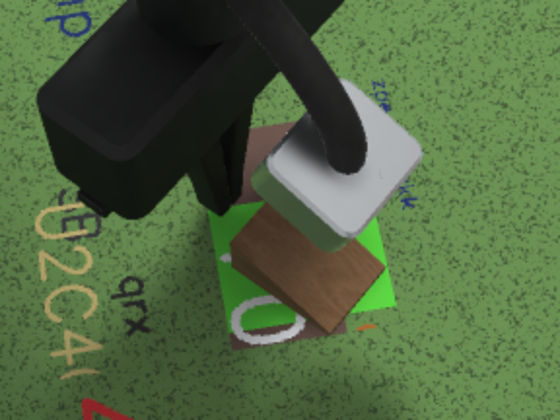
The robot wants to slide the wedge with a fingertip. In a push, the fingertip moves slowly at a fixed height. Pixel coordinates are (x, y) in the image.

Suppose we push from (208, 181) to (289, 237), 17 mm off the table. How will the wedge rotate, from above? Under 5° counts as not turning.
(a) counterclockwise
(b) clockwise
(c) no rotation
c

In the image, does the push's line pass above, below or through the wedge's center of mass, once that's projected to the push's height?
Through it

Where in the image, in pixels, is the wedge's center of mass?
(295, 251)

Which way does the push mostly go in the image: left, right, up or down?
right
